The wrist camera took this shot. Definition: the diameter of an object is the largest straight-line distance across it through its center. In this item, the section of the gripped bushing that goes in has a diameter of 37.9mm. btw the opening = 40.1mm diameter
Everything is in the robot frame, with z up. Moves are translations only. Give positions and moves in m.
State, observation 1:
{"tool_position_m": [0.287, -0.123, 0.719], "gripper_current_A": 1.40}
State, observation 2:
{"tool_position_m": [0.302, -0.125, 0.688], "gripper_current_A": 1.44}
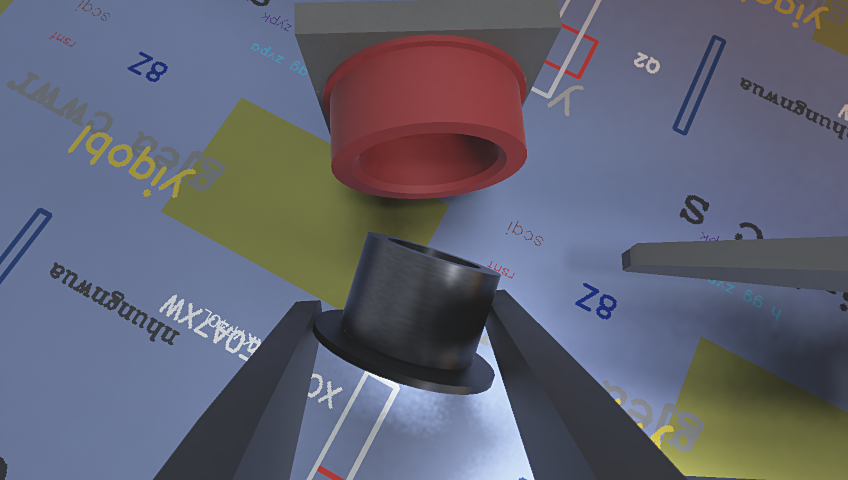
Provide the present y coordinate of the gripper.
-0.125 m

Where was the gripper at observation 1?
[0.287, -0.123, 0.719]

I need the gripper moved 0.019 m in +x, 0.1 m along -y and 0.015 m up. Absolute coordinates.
[0.321, -0.225, 0.703]
